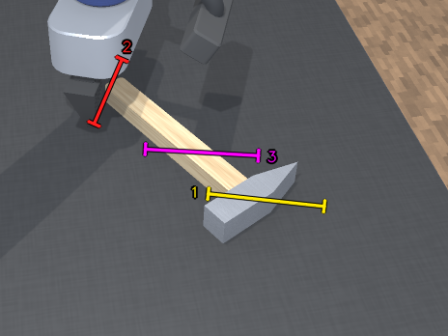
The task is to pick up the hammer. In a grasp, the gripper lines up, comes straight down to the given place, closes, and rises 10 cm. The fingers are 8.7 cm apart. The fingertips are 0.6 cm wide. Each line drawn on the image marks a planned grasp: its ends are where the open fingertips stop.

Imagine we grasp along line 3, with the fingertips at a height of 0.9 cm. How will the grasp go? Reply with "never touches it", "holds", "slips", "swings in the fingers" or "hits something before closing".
swings in the fingers
